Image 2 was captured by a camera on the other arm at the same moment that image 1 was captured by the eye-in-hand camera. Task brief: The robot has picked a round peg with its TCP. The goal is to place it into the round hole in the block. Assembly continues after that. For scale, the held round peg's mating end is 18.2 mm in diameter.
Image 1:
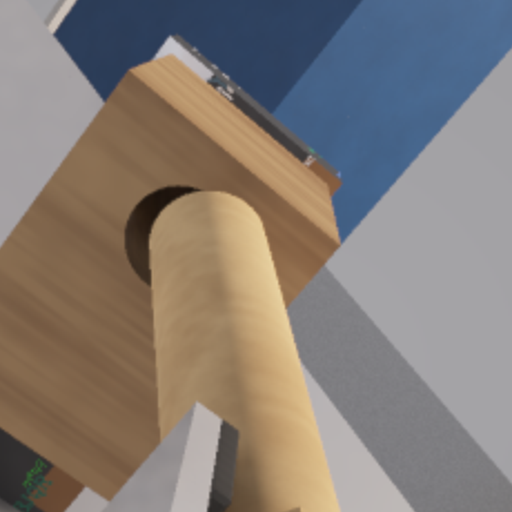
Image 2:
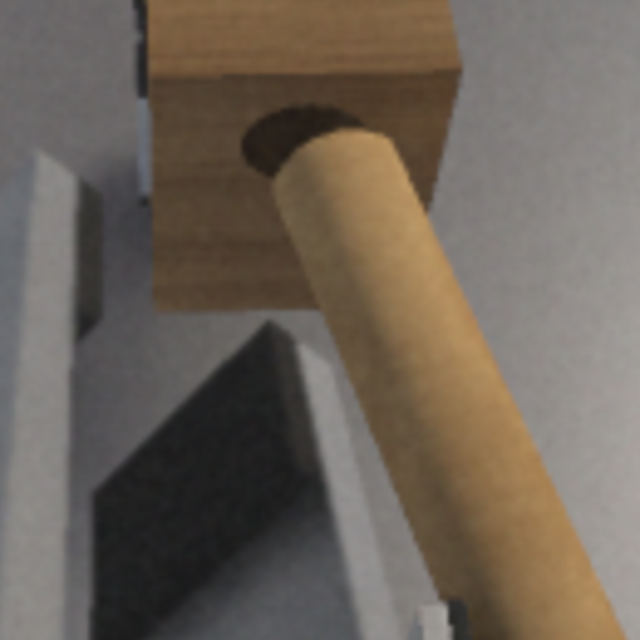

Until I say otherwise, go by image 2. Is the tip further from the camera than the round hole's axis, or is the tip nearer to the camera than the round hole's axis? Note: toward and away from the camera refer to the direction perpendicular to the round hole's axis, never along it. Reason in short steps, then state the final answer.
Image 2: tip at (327, 158), round hole at (304, 144)
Image 1: tip at (207, 238), round hole at (181, 242)
Let g be the gap along the axis, d the offset away from image 2's camera, and s the offset to the right in image 2
s ≈ 3.0 mm
In image 2 it looks 2.4 mm out along the axis: 0.8 g + 0.59 d - 0.01 s = 2.4
In image 1 it looks -2.4 mm out along the axis: 0.26 g + 0.96 d + 0.08 s = -2.4
Solving: g = 6.3 mm, d = -4.5 mm
=> Nearer
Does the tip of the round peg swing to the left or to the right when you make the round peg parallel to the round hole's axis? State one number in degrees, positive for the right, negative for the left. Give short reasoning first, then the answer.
Tip at (327, 158)
50 mm back along its center line: (475, 494)
If it were straight, that would be at (369, 496)
The difference has a component of 108.2 px to the right
At about 8.37 px/mm, that's 108.2 / 8.37 = 12.9 mm
Its back end leans asin(12.9 / 50) = 15° that way, so its tip points to the left
=> 15
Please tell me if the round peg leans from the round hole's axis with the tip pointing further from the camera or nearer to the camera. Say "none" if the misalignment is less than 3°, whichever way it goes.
Nearer
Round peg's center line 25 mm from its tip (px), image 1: (220, 324)
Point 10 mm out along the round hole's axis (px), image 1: (174, 257)
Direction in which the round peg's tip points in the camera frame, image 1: [-0.15, -0.59, 0.79]
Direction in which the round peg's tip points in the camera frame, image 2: [-0.28, -0.79, 0.55]
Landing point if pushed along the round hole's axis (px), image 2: (323, 124)
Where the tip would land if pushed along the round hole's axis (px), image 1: (210, 229)
